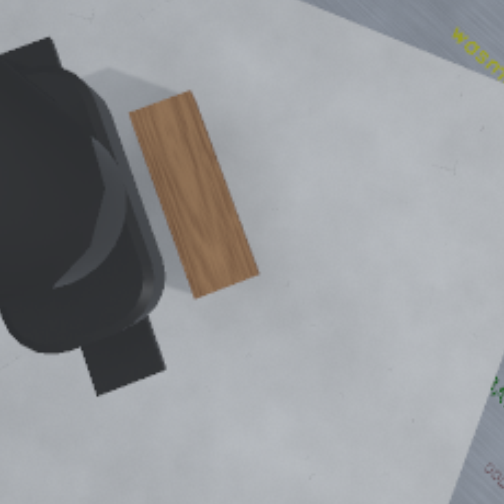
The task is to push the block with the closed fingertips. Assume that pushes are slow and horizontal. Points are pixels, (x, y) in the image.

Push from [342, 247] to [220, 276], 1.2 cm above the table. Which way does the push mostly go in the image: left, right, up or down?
left

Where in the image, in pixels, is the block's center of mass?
[195, 194]

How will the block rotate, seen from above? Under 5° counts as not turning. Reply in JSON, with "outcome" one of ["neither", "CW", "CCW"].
{"outcome": "CW"}
